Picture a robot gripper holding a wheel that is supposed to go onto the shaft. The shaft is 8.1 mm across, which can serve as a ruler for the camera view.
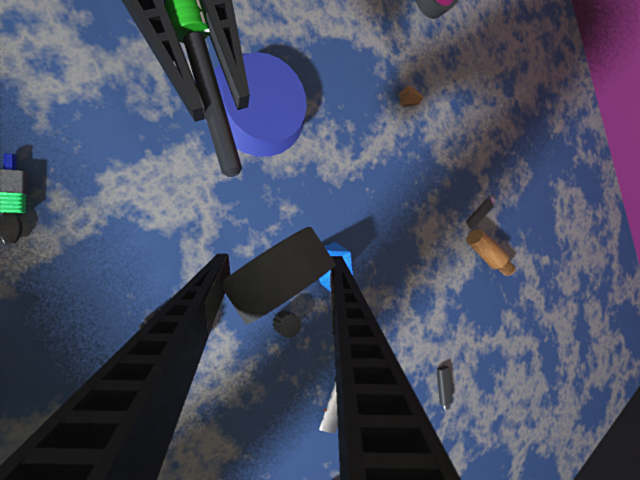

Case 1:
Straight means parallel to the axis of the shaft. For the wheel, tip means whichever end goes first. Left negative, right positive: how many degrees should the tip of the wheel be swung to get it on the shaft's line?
17°
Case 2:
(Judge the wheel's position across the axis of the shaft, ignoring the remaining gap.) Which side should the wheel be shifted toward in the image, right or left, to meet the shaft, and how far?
Left, 3.6 mm
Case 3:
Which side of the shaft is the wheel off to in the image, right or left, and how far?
Right, 3.6 mm
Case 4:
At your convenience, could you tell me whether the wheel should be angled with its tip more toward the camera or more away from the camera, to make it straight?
Toward
